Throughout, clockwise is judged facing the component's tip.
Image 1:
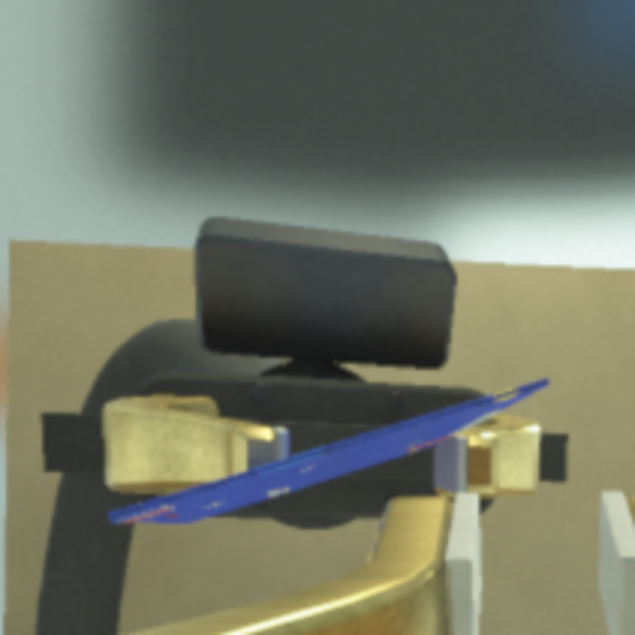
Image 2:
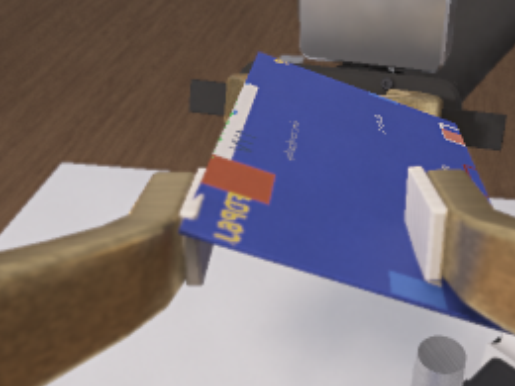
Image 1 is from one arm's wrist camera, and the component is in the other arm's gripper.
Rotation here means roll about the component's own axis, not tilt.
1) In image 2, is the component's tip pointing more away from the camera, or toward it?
away
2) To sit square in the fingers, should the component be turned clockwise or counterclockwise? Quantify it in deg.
clockwise, 19 deg
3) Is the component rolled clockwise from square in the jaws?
no
